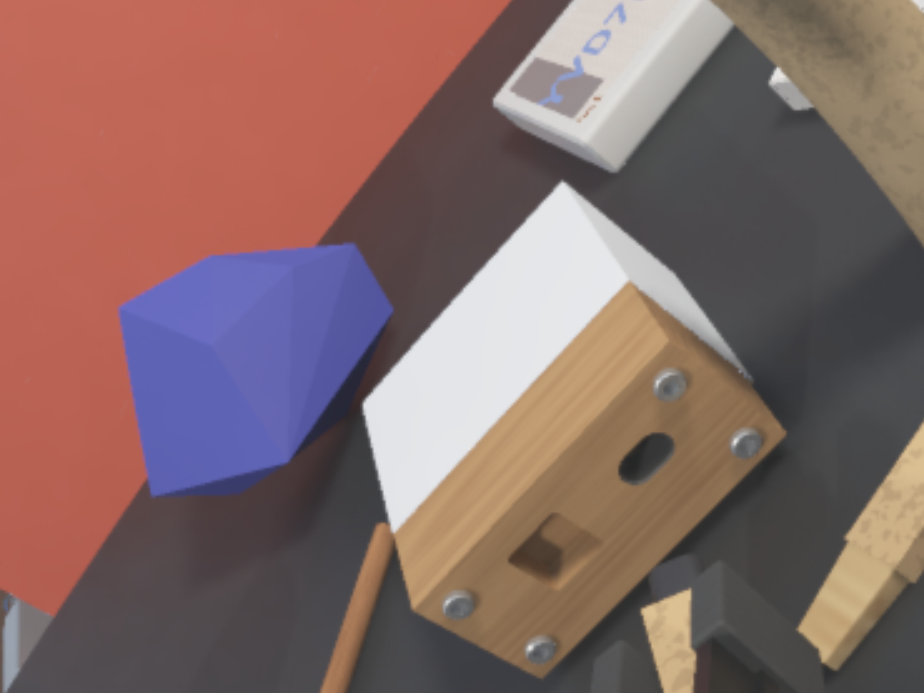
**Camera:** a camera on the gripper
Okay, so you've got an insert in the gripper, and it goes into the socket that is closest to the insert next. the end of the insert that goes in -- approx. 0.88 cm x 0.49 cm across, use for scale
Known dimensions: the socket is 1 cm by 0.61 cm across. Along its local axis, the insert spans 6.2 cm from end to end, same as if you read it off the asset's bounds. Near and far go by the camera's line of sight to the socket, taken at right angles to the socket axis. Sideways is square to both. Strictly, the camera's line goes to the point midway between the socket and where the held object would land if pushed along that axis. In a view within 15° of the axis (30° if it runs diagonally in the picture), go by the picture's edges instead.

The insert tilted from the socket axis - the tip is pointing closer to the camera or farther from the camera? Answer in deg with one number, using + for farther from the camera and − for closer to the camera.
-3
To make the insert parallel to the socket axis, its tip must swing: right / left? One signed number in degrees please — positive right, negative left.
-8
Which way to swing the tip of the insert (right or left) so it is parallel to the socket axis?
Left
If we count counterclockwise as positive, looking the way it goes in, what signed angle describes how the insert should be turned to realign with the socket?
22°
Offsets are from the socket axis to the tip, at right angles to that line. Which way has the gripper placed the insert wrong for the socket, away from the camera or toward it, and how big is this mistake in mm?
Away from the camera, 2.0 mm.
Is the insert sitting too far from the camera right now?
Yes
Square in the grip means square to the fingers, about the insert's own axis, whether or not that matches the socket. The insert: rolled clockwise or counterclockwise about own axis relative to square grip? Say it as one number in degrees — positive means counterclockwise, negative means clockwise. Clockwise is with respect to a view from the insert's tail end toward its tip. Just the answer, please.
-22
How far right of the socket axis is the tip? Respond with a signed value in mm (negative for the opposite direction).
-4.3
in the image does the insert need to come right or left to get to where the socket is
right
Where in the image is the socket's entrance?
(646, 458)
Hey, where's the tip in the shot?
(675, 570)
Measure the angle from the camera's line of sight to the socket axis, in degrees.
38
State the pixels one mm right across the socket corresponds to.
6.1
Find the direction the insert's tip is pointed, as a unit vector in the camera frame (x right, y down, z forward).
[-0.23, -0.59, 0.77]
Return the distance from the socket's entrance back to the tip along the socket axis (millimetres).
25.0
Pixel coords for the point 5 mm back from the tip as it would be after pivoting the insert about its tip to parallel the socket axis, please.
(686, 590)
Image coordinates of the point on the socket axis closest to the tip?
(696, 547)
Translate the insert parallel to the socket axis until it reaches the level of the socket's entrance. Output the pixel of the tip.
(628, 479)
